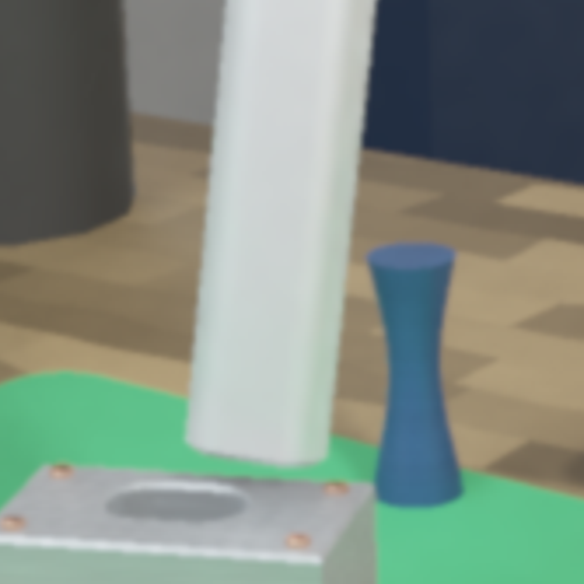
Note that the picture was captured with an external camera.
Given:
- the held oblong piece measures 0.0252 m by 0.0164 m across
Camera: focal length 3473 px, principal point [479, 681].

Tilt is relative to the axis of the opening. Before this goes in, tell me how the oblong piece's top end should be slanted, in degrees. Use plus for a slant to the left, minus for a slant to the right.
+8°

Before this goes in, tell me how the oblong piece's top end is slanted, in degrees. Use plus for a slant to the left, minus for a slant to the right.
-8°

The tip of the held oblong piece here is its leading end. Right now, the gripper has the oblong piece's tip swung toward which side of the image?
Left

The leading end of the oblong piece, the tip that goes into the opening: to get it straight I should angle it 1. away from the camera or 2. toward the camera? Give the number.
1

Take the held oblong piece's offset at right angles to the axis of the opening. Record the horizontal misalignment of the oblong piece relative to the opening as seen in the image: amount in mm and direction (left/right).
14.5 mm right

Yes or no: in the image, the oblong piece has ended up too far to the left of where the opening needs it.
No

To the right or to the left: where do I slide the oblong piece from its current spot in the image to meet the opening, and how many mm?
To the left, 14.5 mm

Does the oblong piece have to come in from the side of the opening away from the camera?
Yes

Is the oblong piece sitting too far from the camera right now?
Yes

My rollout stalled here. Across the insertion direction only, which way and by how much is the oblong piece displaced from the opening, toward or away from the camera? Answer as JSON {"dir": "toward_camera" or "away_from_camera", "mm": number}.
{"dir": "away_from_camera", "mm": 7.6}
